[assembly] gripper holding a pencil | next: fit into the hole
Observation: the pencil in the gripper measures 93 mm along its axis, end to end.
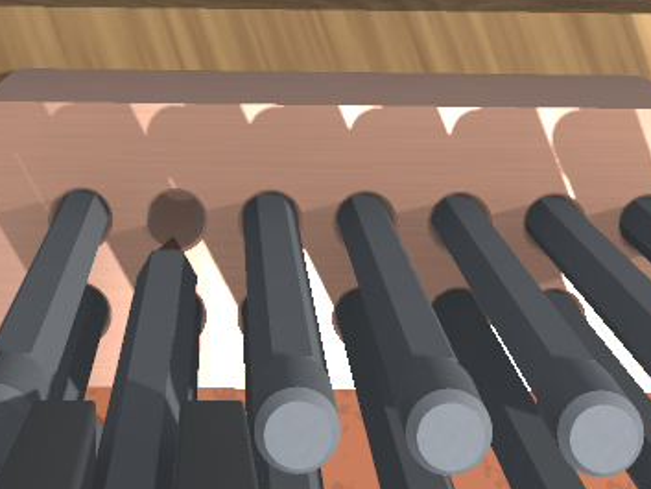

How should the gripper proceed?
Move the pencil 2.8 mm toward the camera. Then guide it straight in.
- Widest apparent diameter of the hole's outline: 58 px
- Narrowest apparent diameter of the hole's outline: 58 px
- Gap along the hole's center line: 1.3 mm
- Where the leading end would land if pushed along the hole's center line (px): (173, 237)
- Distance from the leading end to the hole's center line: 2.8 mm
